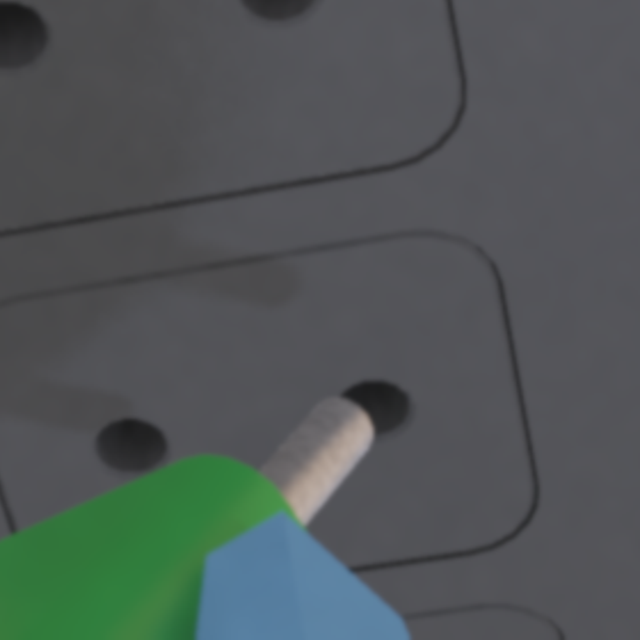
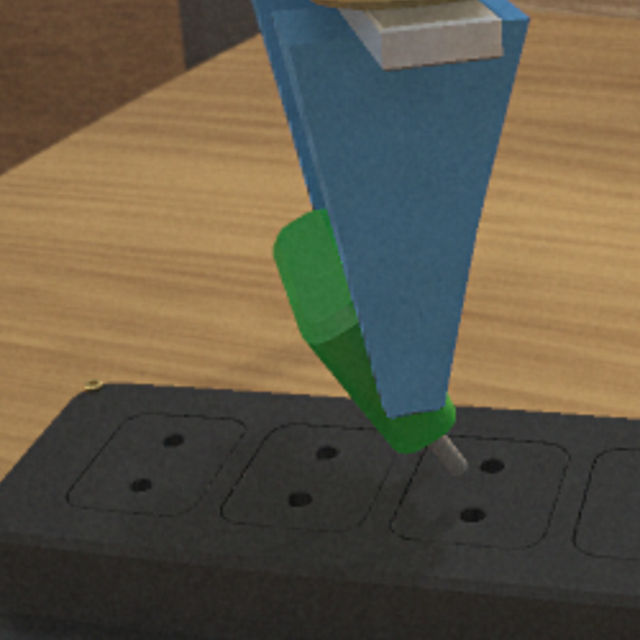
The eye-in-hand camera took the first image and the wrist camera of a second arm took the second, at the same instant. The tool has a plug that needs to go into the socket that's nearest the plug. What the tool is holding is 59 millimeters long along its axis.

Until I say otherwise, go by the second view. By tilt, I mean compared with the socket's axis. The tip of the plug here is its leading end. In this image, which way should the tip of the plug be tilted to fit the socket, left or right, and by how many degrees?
Left, 22 degrees
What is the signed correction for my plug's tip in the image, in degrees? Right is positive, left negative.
-22°
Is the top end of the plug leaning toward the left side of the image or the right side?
Left side
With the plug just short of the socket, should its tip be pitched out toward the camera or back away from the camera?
Out toward the camera
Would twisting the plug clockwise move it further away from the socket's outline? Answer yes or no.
No
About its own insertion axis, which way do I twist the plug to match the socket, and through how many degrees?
Clockwise, through 28 degrees.
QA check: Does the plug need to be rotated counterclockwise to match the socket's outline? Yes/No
No
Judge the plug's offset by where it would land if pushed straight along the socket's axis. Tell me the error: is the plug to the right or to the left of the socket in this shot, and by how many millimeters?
To the left, 7.3 millimeters
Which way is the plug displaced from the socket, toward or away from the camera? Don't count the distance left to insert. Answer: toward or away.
away
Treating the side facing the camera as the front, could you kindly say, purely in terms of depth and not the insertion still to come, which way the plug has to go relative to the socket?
Toward the front
